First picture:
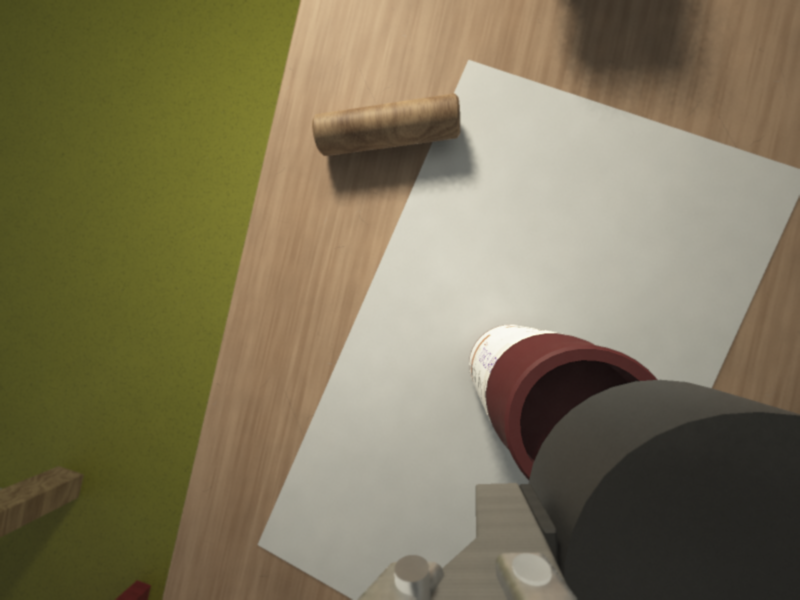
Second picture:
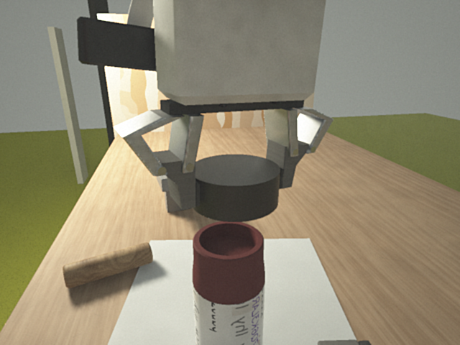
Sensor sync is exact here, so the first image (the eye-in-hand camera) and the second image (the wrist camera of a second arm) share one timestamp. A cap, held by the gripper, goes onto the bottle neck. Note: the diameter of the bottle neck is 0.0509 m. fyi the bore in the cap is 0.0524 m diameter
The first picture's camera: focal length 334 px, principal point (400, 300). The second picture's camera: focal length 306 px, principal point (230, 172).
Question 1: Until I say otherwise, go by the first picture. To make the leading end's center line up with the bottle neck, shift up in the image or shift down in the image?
up

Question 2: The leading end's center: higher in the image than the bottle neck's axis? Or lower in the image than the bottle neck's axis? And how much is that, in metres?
lower, 0.0071 m
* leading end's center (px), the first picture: (665, 514)
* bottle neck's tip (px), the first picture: (589, 427)
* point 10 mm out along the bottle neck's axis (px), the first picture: (605, 439)
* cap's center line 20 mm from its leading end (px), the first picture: (752, 594)
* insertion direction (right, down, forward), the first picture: [0.12, 0.04, 0.99]
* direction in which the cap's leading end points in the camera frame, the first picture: [0.12, 0.03, 0.99]
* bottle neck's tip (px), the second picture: (228, 238)
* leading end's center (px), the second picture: (234, 200)
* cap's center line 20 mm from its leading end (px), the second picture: (234, 171)
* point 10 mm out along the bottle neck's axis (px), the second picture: (228, 225)
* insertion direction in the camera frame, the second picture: [0.01, 0.94, 0.35]
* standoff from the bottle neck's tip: 0.0325 m
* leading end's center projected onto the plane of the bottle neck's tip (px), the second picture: (234, 242)
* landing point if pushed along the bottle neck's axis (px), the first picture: (595, 451)

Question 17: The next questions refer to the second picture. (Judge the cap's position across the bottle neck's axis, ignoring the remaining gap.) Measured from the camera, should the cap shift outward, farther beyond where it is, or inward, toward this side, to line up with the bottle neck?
Outward

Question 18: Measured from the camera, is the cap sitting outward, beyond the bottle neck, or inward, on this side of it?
Inward
